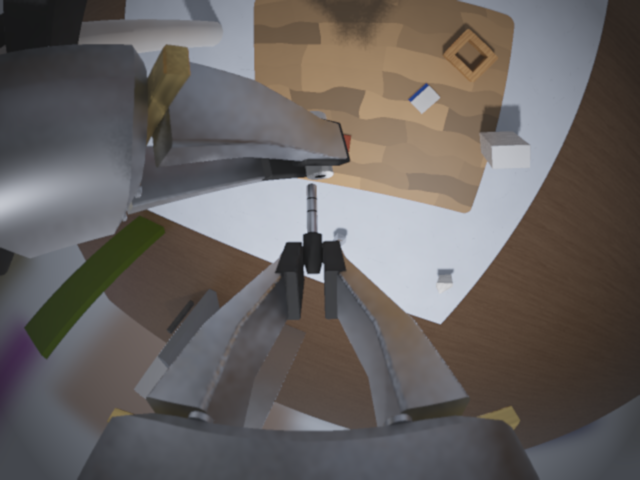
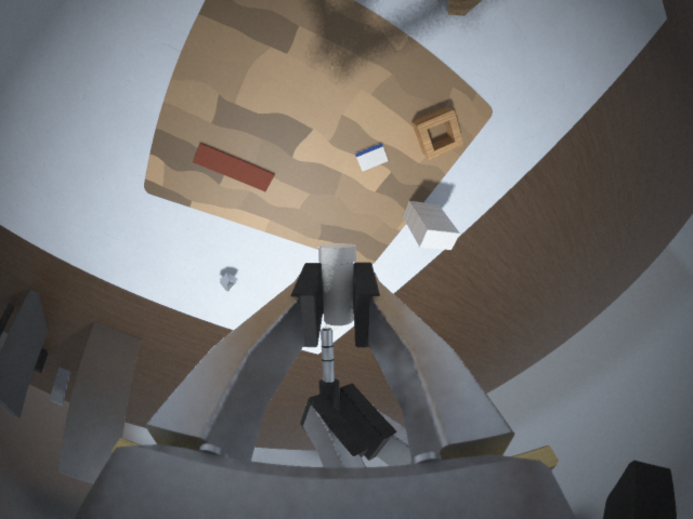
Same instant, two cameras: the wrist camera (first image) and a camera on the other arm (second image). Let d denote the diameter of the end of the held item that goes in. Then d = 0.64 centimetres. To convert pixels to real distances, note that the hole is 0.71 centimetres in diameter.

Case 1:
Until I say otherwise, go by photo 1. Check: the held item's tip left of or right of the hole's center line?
Left

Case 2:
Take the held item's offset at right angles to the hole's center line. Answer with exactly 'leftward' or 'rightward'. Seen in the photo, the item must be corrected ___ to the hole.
rightward

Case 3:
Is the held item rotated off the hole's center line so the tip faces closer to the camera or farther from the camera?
Farther
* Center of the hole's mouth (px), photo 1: (320, 176)
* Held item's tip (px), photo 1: (311, 184)
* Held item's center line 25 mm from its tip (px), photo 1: (312, 225)
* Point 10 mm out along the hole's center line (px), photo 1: (323, 192)
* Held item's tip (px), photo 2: (326, 327)
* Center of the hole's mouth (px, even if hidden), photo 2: (338, 320)
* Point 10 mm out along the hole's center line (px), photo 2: (339, 337)
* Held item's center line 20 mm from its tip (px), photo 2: (328, 364)
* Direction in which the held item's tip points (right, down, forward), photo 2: [-0.03, -1.00, 0.02]
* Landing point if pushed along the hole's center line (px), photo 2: (326, 321)
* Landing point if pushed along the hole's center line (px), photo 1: (310, 179)
